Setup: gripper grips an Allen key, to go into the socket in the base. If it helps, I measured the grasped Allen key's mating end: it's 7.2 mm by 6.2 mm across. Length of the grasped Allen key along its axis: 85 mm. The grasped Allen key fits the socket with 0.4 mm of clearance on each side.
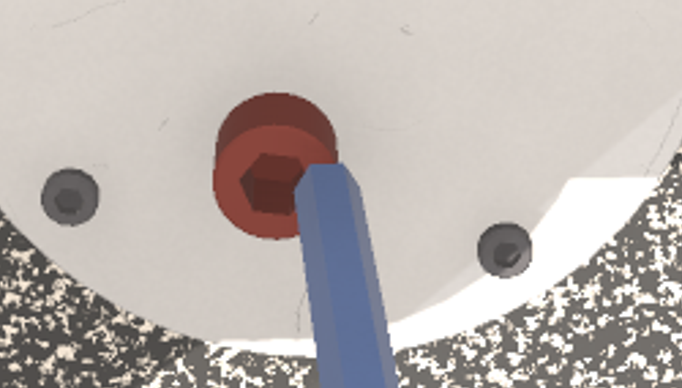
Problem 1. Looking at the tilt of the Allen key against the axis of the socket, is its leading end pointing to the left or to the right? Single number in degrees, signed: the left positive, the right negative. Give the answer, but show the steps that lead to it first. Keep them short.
Leading end at [326, 187]
30 mm back along its center line: [352, 340]
If it were straight, that would be at [330, 322]
The difference has a component of 22.1 px to the right
At about 10.65 px/mm, that's 22.1 / 10.65 = 2.1 mm
Its rear end leans asin(2.1 / 30) = 4° that way, so its leading end points to the left
Answer: 4
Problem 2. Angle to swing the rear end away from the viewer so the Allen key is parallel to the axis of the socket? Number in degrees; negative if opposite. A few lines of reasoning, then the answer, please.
If it were straight, the Allen key would be seen about 25° from end-on
It's seen about 29° from end-on
Its rear end leans 29 - 25 = 4° away from the viewer, so its leading end points toward the viewer
Answer: -4
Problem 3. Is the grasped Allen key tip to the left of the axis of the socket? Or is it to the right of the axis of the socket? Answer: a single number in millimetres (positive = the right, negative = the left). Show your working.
Leading end at [326, 187], socket at [275, 184]
Gap along the axis ≈ 0.4 mm
Pushed straight in, it lands at [326, 185]
Its miss has a component of 51.0 px to the right
Scale that way ≈ 9.3 px/mm
Offset = 51.0 / 9.3 = 5.5 mm
Answer: 5.5
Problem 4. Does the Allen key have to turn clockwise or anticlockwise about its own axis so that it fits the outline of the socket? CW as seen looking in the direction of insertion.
Clockwise
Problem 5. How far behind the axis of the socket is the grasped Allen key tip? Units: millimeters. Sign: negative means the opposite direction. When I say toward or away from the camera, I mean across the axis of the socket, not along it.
0.2
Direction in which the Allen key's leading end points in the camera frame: [-0.12, -0.42, 0.90]
